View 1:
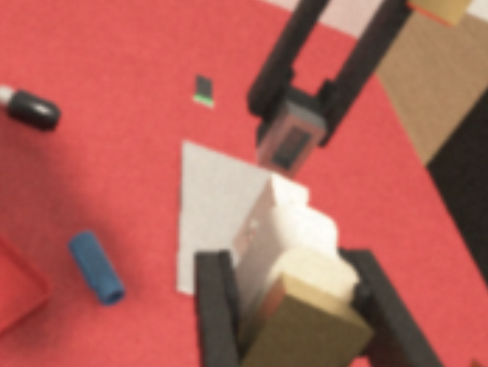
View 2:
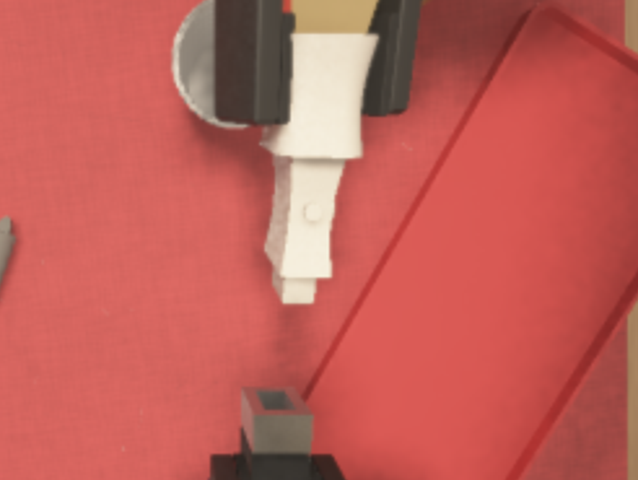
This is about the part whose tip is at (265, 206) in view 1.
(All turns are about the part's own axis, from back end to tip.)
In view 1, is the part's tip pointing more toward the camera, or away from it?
away

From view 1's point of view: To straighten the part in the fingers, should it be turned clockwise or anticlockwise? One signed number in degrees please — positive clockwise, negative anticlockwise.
-27
